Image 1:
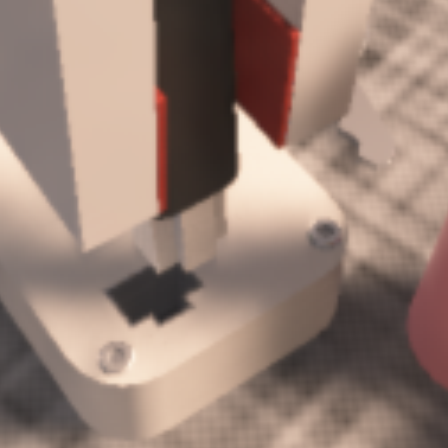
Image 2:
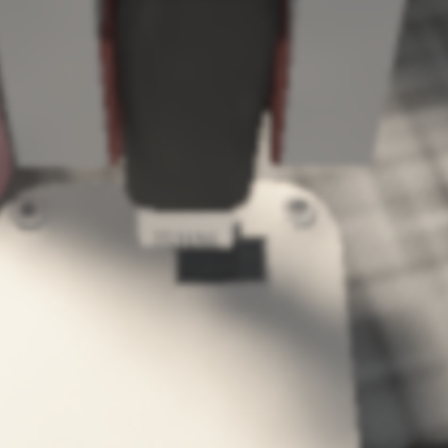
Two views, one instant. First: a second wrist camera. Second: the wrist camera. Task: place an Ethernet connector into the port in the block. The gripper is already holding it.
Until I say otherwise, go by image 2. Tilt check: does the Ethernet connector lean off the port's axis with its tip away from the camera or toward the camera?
away
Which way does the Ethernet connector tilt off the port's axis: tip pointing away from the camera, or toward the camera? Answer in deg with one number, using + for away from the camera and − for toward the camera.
3
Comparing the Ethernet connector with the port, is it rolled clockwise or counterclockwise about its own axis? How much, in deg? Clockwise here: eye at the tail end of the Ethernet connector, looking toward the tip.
clockwise, 1°
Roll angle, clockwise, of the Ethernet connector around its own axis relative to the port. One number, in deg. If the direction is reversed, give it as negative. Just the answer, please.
1
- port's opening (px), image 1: (153, 288)
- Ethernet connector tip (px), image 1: (181, 239)
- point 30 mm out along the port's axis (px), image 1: (144, 160)
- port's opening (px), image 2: (221, 259)
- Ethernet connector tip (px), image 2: (185, 223)
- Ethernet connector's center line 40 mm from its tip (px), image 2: (196, 33)
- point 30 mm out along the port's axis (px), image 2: (229, 127)
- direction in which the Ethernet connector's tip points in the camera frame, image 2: [-0.06, 0.51, 0.86]
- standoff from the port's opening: 8.8 mm
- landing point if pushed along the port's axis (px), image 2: (185, 258)
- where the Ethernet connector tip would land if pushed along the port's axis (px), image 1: (182, 273)
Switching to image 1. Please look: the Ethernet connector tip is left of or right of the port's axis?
right
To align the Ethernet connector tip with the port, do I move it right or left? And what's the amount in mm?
left, 4.4 mm
